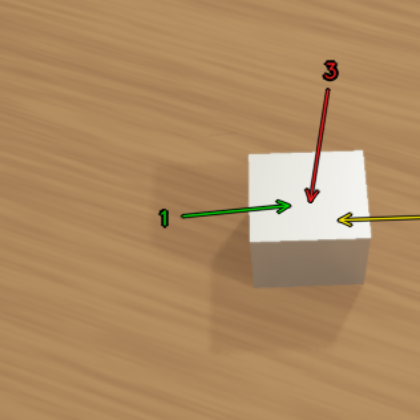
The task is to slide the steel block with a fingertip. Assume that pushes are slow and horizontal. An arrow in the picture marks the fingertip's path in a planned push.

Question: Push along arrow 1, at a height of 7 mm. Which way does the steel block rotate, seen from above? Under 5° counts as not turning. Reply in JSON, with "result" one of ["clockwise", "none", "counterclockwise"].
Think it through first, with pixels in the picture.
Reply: The push goes from [182, 216] to [288, 205].
In the picture, it goes mostly right.
The center of mass is at [307, 220]. Projected to the push's height, it's at [307, 230].
The push's line passes above the center of mass.
Pushing right, above the center of mass, turns it clockwise.
Answer: {"result": "clockwise"}
